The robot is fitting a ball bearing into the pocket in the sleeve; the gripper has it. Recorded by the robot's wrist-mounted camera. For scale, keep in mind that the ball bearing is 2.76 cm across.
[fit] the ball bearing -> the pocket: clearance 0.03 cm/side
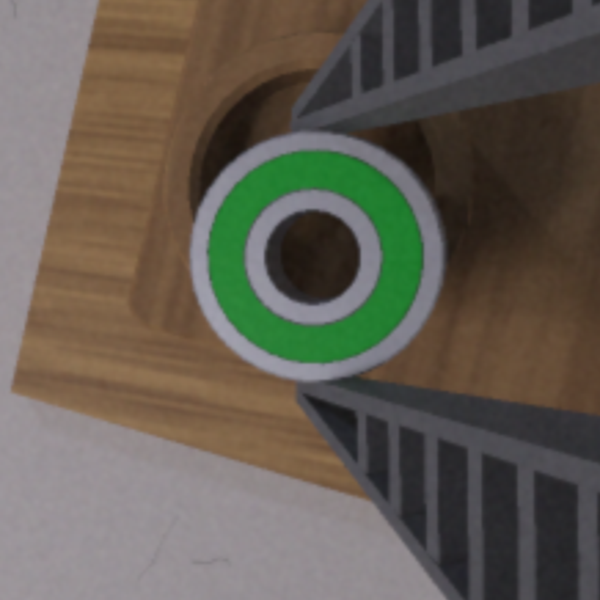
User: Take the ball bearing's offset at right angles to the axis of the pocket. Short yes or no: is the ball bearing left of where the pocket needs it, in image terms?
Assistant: No
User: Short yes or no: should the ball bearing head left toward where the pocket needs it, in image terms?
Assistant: Yes
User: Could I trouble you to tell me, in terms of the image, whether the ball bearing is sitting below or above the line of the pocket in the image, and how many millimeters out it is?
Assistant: Below, 8.3 mm
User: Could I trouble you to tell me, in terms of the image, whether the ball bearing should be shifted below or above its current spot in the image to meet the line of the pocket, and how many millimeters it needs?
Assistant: Above, 8.3 mm
